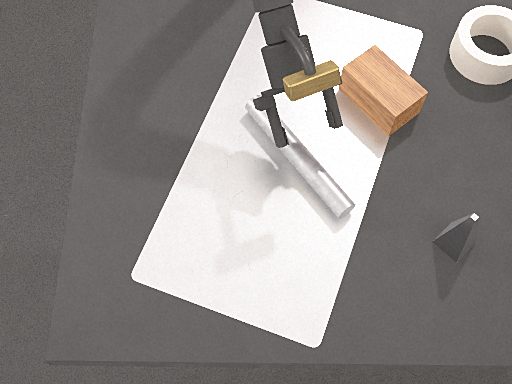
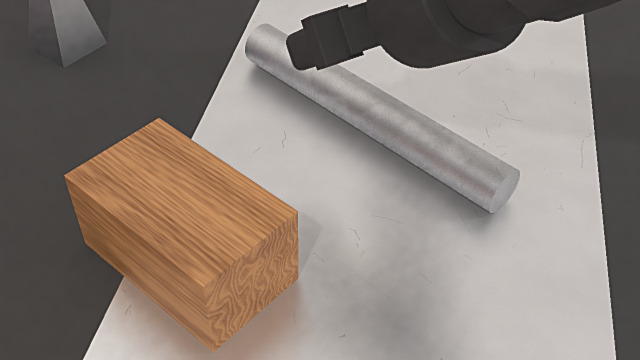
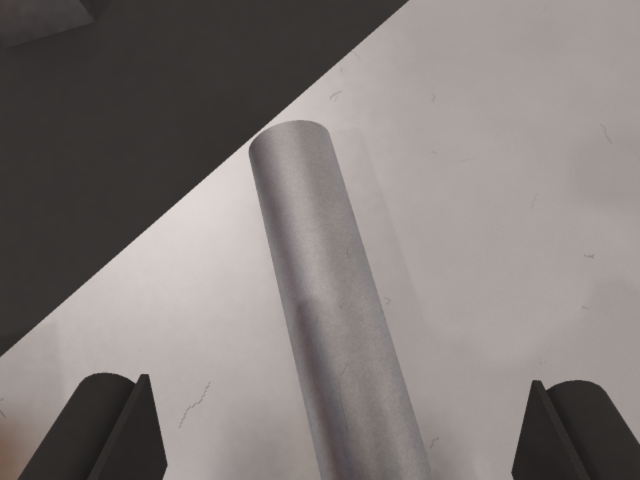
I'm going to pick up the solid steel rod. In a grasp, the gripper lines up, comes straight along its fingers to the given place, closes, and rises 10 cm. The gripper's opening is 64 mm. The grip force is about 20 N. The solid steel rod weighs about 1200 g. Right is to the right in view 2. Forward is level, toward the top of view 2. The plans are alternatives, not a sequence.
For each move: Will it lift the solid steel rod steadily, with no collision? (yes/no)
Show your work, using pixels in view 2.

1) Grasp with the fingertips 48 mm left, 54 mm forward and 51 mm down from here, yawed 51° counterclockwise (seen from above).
Open fingertips: [272, 77] and [288, 25]
Their height above the table: 22 mm
Way in: clear.
The fingers overlap it by 24 mm from their tips.
They meet a corner or a slope.
That's too steep for friction to hold.
Answer: no

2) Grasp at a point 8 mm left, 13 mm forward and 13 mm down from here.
Open fingertips: [297, 53] and [383, 24]
Their height above the table: 60 mm
Way in: clear.
Between the pads: nothing. They close 29 mm to the side of it.
Answer: no
